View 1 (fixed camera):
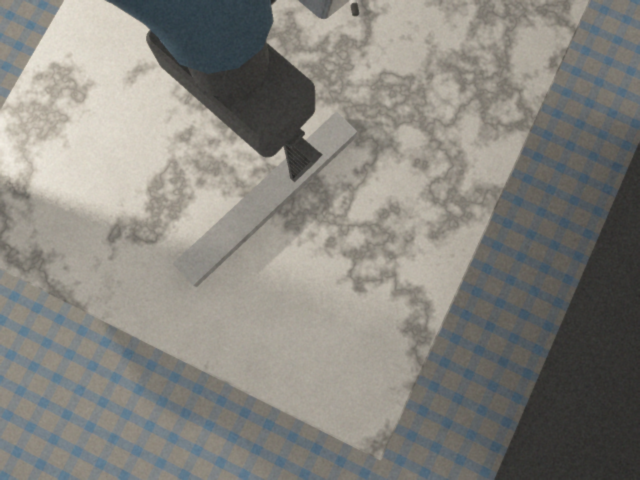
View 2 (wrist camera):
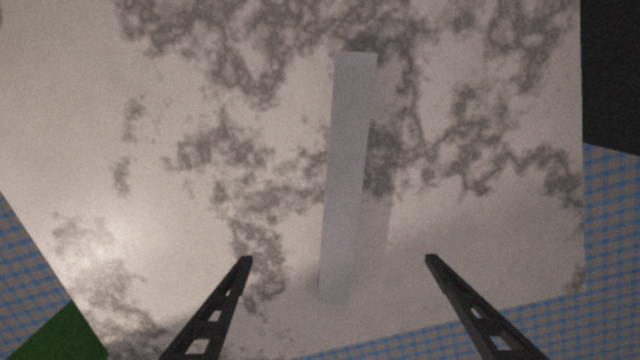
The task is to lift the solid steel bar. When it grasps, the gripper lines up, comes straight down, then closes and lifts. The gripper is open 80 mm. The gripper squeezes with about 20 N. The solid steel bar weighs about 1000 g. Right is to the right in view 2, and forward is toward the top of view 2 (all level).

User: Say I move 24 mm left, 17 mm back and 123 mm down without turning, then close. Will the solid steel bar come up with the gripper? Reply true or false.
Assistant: false
